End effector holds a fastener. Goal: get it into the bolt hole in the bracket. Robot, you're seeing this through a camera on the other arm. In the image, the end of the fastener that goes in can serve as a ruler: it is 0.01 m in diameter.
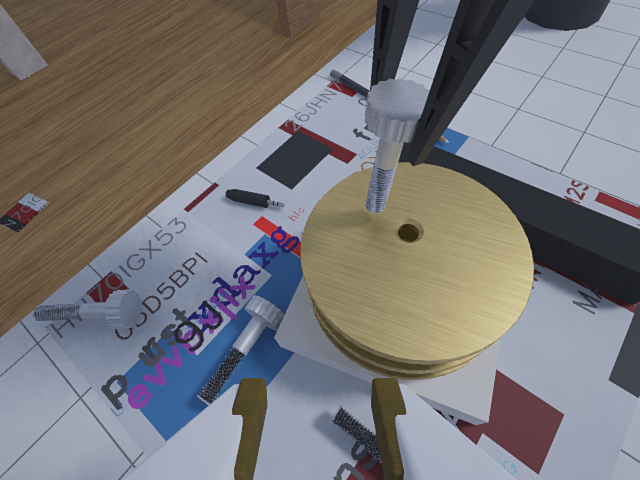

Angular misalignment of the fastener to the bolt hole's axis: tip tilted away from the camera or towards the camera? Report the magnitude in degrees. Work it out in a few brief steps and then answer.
If it were straight, the fastener would be seen about 37° from end-on
It's seen about 39° from end-on
Its back end leans 39 - 37 = 2° away from the camera, so its tip points towards the camera
Answer: Towards, 2°
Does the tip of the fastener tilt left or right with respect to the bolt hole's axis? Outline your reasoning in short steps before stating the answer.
Tip at (375,205)
50 mm back along its center line: (395,125)
If it were straight, that would be at (381,125)
The difference has a component of 13.1 px right
At about 2.68 px/mm, that's 13.1 / 2.68 = 4.9 mm
Its back end leans asin(4.9 / 50) = 6° that way, so its tip points left
Answer: Left
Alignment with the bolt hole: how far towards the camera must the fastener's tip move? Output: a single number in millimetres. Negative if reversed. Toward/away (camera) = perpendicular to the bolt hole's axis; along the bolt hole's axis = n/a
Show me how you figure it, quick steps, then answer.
Tip at (375,205), bolt hole at (408,230)
Gap along the axis ≈ 8.6 mm
Pushed straight in, it lands at (374,215)
Its miss has a component of 9.5 px away from the camera
Scale that way ≈ 1.62 px/mm
Offset = 9.5 / 1.62 = 5.9 mm
Answer: 5.9
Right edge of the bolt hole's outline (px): (419,232)
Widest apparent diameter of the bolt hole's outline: 22 px
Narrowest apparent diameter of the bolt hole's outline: 18 px
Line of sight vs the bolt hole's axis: 34°
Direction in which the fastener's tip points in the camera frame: [-0.02, 0.53, 0.85]
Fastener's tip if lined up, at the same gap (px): (411,220)
